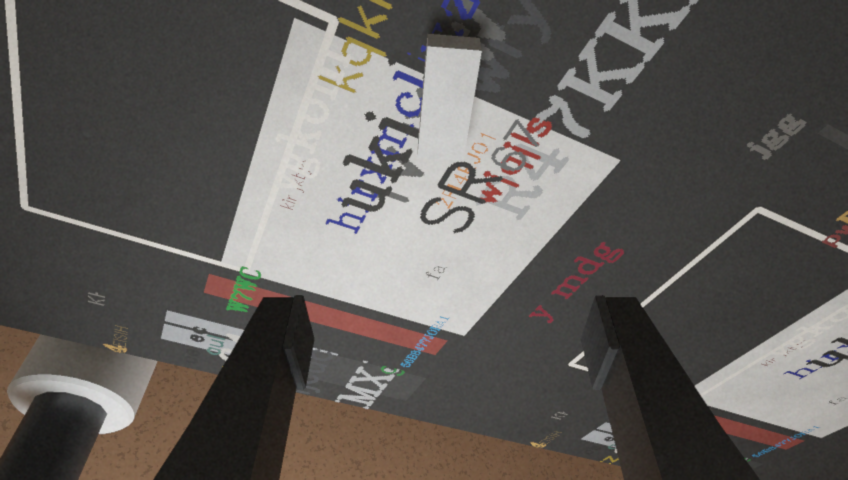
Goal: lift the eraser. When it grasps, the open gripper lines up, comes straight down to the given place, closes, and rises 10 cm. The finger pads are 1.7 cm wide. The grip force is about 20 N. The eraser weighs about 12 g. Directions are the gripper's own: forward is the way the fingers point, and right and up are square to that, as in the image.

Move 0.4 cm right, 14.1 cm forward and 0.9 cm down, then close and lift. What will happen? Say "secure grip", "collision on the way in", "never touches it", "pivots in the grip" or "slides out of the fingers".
secure grip
